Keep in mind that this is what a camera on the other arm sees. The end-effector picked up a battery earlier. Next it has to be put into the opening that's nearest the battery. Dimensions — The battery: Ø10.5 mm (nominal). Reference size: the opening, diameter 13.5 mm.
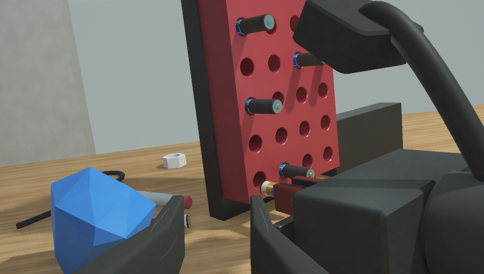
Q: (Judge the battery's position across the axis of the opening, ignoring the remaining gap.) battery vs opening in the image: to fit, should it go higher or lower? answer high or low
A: high
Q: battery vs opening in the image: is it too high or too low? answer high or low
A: low
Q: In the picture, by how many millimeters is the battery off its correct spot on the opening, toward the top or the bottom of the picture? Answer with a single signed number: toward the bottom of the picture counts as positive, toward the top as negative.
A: +5 mm
